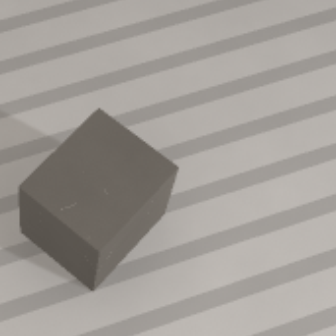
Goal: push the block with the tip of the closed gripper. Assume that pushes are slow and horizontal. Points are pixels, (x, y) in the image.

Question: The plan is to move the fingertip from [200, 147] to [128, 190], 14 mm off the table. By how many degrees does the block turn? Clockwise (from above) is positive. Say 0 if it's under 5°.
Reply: 0
